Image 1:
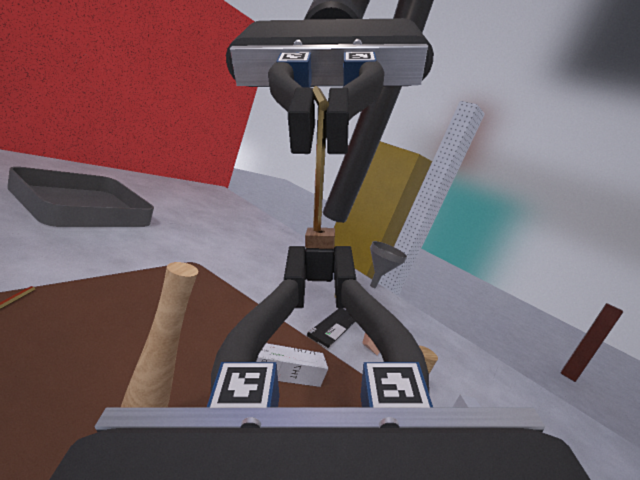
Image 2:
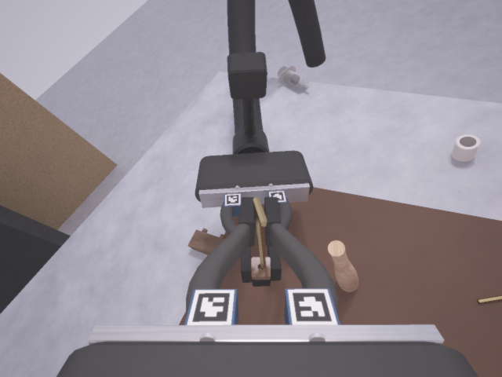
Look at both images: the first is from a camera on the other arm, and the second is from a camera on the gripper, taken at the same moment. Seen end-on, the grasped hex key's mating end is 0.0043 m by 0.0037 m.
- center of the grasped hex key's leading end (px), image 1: (316, 229)
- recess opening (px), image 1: (320, 231)
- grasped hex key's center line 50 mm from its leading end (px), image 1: (321, 126)
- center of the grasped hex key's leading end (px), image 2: (263, 266)
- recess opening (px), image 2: (260, 266)
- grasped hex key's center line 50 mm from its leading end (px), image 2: (257, 213)
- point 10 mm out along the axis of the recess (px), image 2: (260, 261)
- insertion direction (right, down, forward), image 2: [0.04, 0.61, 0.79]
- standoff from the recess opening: 0.8 mm
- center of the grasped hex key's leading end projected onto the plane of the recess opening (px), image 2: (263, 267)
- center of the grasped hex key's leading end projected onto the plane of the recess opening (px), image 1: (316, 231)
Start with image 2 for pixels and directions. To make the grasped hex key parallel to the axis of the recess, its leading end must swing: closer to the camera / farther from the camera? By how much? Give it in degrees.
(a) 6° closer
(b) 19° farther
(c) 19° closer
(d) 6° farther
b
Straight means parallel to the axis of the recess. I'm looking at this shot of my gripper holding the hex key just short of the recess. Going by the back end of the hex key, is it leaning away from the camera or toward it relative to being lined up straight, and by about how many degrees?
Away from the camera, 19°
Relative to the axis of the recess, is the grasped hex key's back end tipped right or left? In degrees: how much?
left, 3°
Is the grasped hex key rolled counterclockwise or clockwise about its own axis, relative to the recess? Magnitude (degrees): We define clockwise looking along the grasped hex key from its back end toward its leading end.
Can't tell exactly from this view: somewhere between 3° counterclockwise and 44° counterclockwise. A closer look or another angle would help.
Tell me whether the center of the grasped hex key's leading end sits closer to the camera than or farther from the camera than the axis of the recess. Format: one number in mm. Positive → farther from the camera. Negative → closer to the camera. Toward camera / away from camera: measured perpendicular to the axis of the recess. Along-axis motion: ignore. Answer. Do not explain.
-0.3
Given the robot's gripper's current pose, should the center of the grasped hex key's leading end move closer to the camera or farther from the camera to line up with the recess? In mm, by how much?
farther, 0.3 mm
